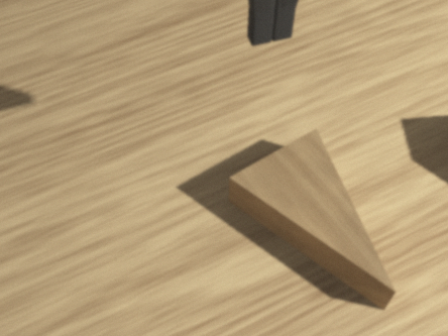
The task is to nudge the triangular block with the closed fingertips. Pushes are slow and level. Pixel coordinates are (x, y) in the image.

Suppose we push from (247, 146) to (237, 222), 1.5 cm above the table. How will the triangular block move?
It slides, and turns counterclockwise by about 35° (seen from above).
